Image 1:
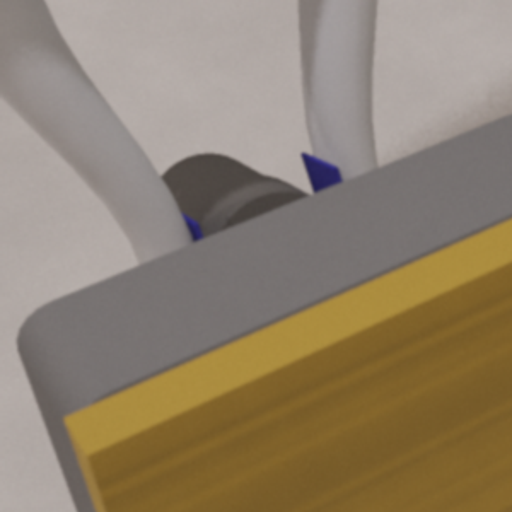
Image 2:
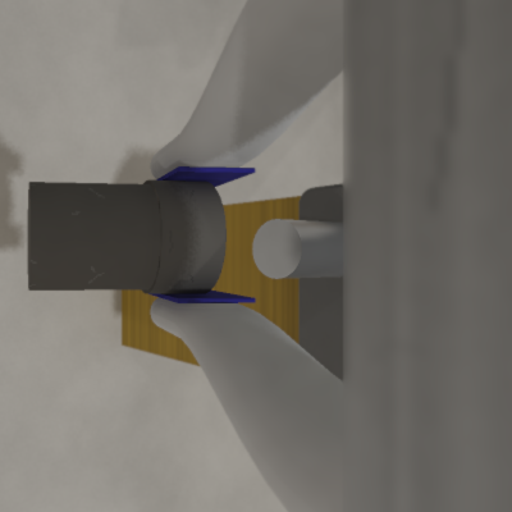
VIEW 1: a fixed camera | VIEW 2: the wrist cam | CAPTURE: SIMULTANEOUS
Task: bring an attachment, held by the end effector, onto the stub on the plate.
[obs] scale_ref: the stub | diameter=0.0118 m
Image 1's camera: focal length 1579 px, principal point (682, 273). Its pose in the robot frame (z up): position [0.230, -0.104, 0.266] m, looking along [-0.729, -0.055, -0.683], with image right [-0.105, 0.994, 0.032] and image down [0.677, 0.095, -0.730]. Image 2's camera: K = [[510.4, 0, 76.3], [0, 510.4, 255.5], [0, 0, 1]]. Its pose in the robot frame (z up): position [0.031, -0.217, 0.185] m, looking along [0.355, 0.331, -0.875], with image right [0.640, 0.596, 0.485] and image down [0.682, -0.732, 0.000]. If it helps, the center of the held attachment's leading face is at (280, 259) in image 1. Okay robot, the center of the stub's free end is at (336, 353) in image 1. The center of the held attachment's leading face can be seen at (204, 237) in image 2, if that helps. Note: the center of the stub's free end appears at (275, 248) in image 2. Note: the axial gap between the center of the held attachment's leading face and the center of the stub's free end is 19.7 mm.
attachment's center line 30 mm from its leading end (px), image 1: (208, 212)
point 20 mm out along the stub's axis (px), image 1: (267, 268)
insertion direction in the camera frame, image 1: [0.60, 0.56, -0.57]
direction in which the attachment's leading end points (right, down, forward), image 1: [0.57, 0.25, -0.79]
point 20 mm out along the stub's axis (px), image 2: (198, 248)
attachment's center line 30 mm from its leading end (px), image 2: (33, 236)
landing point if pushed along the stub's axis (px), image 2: (280, 239)
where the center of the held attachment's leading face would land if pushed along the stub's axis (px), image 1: (348, 342)
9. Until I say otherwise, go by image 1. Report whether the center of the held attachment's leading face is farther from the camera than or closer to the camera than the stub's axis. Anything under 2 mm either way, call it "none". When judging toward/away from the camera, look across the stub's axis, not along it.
none
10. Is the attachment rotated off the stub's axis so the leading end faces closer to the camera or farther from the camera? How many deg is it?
closer, 20.8°
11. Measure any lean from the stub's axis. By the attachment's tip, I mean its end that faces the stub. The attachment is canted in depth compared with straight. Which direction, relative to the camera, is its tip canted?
Toward the camera
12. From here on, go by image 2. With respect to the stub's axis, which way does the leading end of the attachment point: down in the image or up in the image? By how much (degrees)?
up, 0.6°
